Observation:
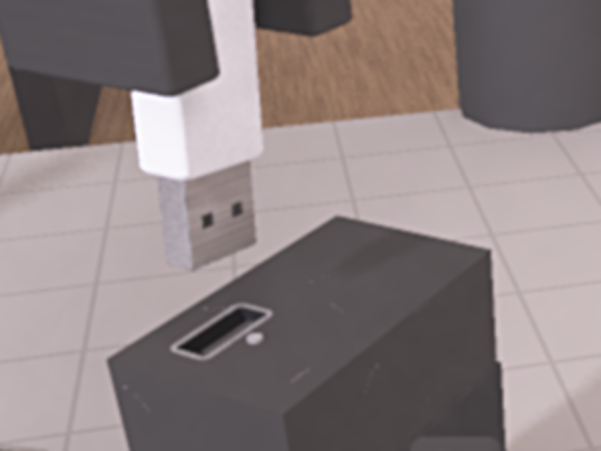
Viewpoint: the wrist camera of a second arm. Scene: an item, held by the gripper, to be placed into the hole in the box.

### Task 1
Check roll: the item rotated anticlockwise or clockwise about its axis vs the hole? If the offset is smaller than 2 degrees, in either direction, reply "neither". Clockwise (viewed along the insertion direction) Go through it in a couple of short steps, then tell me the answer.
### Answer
Across its lower end, its midline runs from [199, 251] to [226, 257]
Matched to the hole, that would run from [199, 251] to [226, 257]
So it's rolled about 0°
Answer: neither
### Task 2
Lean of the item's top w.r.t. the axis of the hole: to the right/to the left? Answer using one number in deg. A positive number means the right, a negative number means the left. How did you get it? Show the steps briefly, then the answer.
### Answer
Lower end at [212, 254]
20 mm back along its center line: [198, 98]
If it were straight, that would be at [184, 104]
The difference has a component of 14.3 px to the right
At about 8.64 px/mm, that's 14.3 / 8.64 = 1.7 mm
Its top leans asin(1.7 / 20) = 5° that way, so its lower end points to the left
Answer: +5
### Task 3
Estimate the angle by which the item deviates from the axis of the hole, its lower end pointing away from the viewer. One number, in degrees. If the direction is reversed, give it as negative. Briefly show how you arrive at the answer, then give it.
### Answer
Lower end at [212, 254]
20 mm back along its center line: [198, 98]
If it were straight, that would be at [184, 104]
The difference has a component of 4.8 px away from the viewer
At about 2.66 px/mm, that's 4.8 / 2.66 = 1.8 mm
Its top leans asin(1.8 / 20) = 5° that way, so its lower end points toward the viewer
Answer: -5
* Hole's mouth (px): [222, 330]
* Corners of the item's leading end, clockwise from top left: [165, 265], [231, 238], [258, 244], [192, 271]
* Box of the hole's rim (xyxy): [173, 305, 269, 357]
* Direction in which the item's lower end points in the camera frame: [-0.03, 0.91, 0.41]
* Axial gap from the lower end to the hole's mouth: 10.9 mm
